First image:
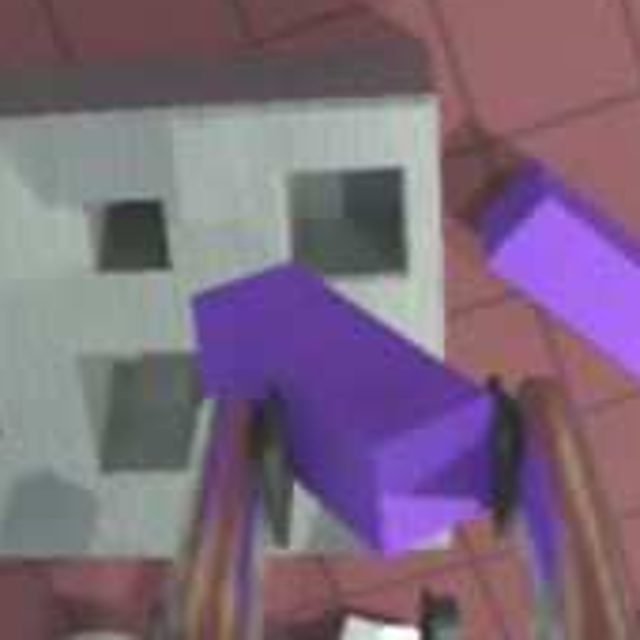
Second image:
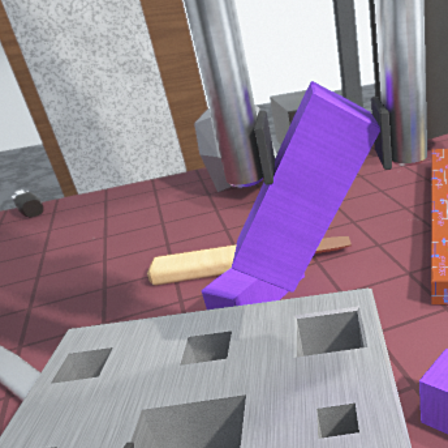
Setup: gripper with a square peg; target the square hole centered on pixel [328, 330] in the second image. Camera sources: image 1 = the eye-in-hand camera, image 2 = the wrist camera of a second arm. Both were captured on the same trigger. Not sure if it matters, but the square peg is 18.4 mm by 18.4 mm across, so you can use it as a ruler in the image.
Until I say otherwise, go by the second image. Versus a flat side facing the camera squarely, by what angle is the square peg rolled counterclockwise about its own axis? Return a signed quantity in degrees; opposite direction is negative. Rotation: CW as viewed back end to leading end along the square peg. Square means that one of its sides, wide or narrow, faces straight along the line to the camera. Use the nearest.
9
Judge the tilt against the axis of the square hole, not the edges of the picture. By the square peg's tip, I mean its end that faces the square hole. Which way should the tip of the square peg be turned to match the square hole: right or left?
Right
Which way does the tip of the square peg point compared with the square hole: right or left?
Left
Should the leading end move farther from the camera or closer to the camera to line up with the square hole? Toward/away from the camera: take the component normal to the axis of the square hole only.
Farther
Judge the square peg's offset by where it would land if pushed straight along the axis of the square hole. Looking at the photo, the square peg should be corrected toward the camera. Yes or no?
No
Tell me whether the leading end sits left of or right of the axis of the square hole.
Left
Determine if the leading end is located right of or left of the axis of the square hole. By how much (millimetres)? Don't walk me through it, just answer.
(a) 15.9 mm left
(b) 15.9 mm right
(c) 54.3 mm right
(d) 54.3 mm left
a
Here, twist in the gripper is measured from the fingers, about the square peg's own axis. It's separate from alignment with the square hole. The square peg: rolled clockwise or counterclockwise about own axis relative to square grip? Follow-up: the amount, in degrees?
1° counterclockwise
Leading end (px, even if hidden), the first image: [245, 327]
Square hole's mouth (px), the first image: [344, 226]
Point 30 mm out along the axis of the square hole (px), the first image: [342, 312]
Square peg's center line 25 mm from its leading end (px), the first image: [329, 393]
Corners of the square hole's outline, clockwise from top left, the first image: [281, 176], [400, 170], [405, 275], [291, 280]
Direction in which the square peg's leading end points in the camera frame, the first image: [-0.59, -0.30, 0.75]
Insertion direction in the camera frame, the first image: [-0.04, -0.42, 0.91]
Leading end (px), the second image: [263, 266]
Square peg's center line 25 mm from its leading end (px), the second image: [300, 192]
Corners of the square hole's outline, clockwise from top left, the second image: [296, 316], [356, 308], [364, 345], [296, 355]
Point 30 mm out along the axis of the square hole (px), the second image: [316, 248]
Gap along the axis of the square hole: 28.2 mm
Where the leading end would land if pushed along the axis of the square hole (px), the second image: [280, 342]
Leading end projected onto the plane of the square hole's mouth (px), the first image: [259, 245]
